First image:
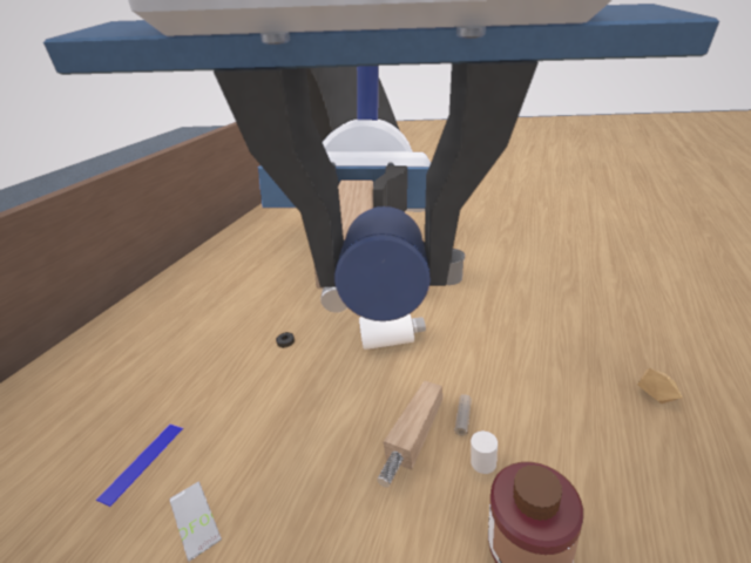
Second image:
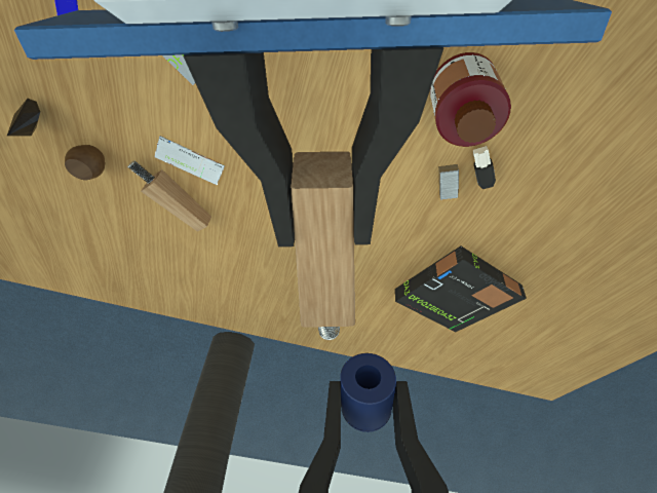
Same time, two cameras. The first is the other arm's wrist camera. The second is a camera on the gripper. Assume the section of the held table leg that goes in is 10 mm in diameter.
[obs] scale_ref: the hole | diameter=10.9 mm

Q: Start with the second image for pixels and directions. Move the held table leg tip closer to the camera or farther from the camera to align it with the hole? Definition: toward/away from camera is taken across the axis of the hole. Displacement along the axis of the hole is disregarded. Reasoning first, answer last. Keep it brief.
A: The second image: tip at (329, 330), hole at (368, 376)
The first image: tip at (334, 301), hole at (384, 244)
Let g be the gap along the axis, d the offset away from the second image's camera, and s the offset to the right in the second image
s ≈ -17.0 mm
In the second image it looks 18.2 mm out along the axis: 0.5 g + 0.86 d + 0.09 s = 18.2
In the first image it looks -19.6 mm out along the axis: 0.35 g - 0.93 d + 0.08 s = -19.6
Solving: g = 3.5 mm, d = 20.9 mm
So: Closer
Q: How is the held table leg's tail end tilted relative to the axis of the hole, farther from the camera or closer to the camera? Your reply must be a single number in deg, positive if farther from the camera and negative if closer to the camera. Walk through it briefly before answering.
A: If it were straight, the held table leg would be seen about 36° from end-on
It's seen about 29° from end-on
Its tail end leans 36 - 29 = 7° closer to the camera, so its tip points farther from the camera
So: -7
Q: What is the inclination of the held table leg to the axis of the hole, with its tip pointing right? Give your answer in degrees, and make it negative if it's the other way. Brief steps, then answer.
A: Tip at (329, 330)
50 mm back along its center line: (326, 262)
If it were straight, that would be at (324, 248)
The difference has a component of 2.3 px right
At about 2.73 px/mm, that's 2.3 / 2.73 = 0.8 mm
Its tail end leans asin(0.8 / 50) = 1° that way, so its tip points left
So: -1
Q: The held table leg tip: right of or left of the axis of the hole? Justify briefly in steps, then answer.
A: Tip at (329, 330), hole at (368, 376)
Gap along the axis ≈ 3.4 mm
Pushed straight in, it lands at (329, 334)
Its miss has a component of 38.5 px left
Scale that way ≈ 2.26 px/mm
Offset = 38.5 / 2.26 = 17.0 mm
So: Left
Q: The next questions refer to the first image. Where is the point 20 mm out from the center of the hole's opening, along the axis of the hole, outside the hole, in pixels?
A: (385, 223)
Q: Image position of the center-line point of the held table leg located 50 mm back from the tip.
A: (349, 233)
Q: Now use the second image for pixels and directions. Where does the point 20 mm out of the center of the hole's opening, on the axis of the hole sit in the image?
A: (369, 349)
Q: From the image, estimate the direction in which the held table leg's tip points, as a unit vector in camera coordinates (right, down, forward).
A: [0.01, 0.66, 0.75]
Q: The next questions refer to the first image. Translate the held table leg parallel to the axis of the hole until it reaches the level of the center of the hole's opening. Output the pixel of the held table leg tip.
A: (333, 306)
